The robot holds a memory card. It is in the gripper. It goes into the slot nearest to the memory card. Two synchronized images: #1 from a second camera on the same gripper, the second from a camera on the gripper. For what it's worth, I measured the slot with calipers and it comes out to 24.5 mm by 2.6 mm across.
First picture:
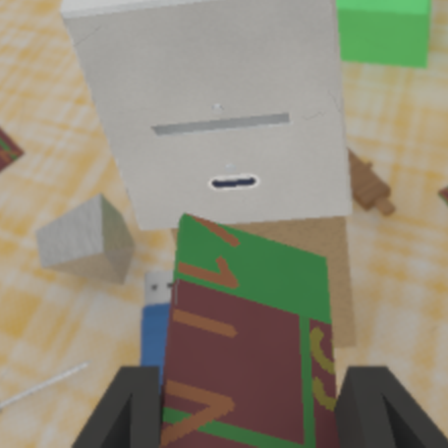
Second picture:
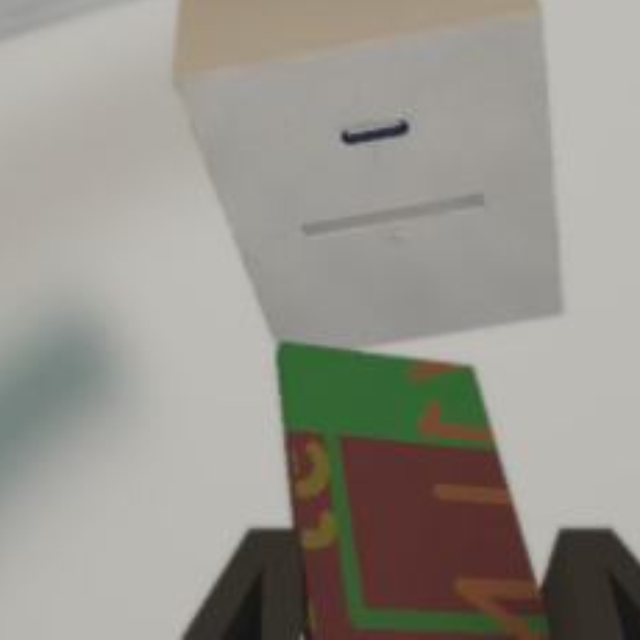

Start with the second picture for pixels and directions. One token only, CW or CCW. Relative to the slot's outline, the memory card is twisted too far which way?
CW
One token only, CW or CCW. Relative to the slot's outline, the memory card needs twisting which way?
CCW
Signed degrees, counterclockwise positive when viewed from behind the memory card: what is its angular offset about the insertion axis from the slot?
-32
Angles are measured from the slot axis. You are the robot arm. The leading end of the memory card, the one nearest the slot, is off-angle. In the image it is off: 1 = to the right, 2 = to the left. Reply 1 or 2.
2
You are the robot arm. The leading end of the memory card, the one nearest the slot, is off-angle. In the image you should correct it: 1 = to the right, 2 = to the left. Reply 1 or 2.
1
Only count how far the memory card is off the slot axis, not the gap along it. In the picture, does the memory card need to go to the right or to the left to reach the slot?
It needs to go to the right.
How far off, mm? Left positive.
4.6 mm
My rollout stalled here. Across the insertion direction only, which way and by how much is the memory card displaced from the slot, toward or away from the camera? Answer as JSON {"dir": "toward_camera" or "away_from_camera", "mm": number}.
{"dir": "toward_camera", "mm": 1.8}
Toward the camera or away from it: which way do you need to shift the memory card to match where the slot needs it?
Away
